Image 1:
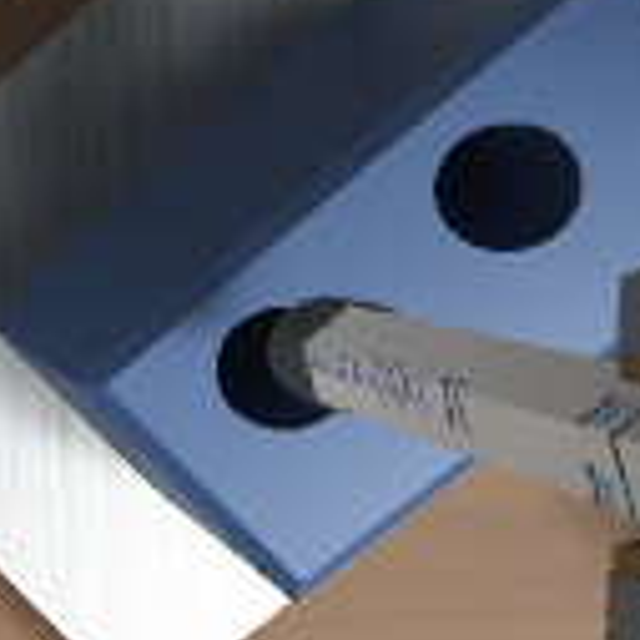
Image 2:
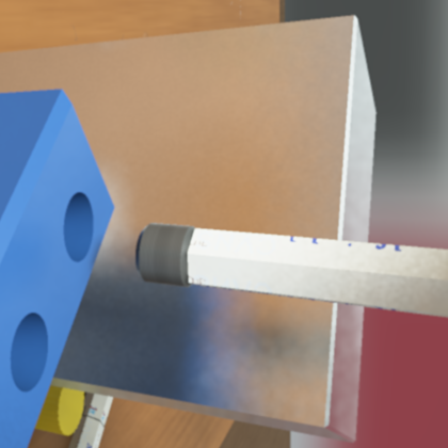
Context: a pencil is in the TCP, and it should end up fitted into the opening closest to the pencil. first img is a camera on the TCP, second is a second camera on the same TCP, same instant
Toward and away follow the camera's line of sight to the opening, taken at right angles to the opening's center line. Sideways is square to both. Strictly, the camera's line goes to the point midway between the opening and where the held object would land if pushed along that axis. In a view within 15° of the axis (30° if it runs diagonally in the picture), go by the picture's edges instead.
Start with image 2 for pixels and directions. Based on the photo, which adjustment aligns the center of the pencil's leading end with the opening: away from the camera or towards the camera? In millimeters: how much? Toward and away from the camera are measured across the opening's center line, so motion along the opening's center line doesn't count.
1 mm towards
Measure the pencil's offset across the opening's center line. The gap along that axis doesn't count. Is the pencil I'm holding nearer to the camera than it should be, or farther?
It's farther than it should be.
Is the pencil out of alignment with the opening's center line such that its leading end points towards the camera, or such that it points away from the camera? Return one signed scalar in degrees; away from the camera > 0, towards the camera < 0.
0
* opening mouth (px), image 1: (284, 368)
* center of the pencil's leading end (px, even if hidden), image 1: (324, 348)
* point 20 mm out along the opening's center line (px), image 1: (372, 407)
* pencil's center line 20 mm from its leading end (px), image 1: (427, 378)
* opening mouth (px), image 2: (79, 227)
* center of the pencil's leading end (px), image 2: (143, 251)
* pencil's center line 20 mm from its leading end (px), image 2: (273, 265)
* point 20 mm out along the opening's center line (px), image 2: (196, 232)
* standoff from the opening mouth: 11 mm
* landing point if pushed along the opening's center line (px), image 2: (81, 247)
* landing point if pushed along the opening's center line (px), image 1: (278, 331)
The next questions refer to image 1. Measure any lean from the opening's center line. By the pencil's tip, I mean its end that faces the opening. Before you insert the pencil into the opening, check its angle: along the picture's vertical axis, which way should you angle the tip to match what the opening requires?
Up
